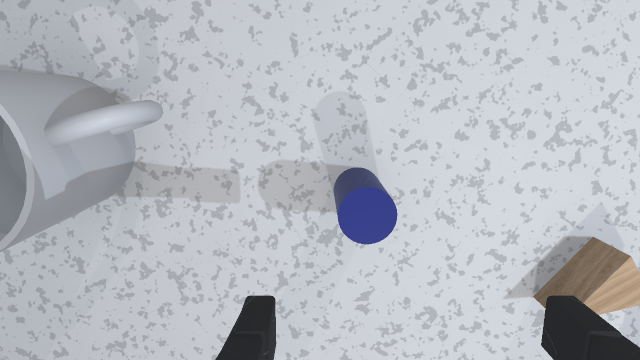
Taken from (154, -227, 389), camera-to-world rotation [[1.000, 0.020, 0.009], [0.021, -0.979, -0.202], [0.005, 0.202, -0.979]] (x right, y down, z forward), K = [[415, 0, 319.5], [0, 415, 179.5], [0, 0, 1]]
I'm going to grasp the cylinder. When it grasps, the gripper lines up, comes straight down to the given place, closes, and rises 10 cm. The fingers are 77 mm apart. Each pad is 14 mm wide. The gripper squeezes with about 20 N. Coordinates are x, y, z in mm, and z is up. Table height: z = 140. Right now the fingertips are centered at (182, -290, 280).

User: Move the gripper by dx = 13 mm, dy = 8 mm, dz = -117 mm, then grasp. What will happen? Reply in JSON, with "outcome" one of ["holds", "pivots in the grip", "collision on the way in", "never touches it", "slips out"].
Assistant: {"outcome": "holds"}

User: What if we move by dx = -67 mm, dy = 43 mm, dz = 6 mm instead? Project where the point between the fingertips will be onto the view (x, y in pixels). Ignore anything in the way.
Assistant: (159, 172)

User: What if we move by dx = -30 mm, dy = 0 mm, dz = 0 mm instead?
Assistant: (307, 319)

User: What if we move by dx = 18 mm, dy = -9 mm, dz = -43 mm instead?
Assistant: (429, 285)

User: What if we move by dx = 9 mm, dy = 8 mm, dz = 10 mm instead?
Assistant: (453, 315)
